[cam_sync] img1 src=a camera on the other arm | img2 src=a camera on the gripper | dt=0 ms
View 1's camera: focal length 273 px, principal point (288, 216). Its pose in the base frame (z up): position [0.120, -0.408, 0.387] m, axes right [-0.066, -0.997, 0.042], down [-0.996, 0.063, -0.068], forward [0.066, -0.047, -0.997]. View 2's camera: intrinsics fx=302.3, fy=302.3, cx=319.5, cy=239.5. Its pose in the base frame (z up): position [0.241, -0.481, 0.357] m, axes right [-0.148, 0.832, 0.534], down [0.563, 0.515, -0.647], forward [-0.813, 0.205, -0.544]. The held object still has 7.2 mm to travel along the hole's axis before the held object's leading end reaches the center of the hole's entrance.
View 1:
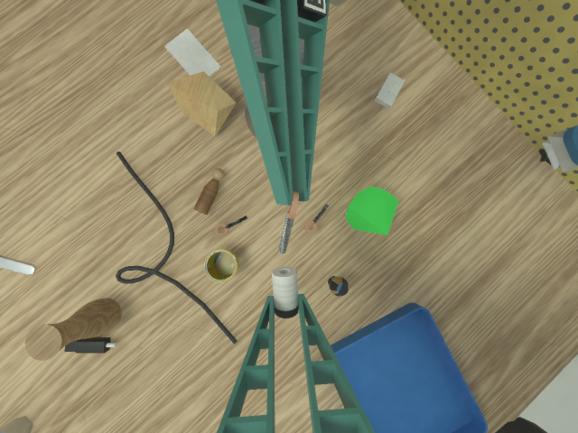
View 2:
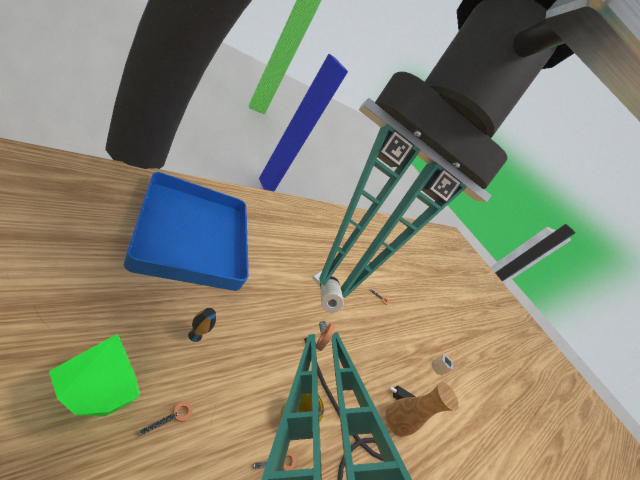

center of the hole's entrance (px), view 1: (284, 271)
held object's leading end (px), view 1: (282, 251)
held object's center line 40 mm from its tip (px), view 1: (295, 197)
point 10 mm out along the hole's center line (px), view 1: (283, 255)
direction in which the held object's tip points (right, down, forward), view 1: [-0.19, 0.81, 0.55]
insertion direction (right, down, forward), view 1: [0.05, 0.96, 0.27]
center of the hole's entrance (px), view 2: (332, 303)
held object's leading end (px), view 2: (322, 324)
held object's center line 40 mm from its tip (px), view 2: (325, 339)
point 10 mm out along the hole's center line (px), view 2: (333, 311)
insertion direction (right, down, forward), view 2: [-0.04, -0.32, 0.95]
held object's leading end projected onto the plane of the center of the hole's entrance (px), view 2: (322, 318)
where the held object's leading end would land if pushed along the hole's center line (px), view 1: (282, 262)

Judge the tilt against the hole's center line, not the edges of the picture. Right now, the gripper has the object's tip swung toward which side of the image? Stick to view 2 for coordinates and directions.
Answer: Left

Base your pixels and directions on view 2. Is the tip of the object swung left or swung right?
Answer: It's swung left.

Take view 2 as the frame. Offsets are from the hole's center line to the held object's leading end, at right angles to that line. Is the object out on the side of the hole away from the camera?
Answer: Yes

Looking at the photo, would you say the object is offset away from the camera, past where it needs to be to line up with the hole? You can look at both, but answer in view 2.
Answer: Yes

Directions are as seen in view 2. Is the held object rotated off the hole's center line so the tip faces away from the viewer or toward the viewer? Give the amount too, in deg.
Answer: away, 22.9°
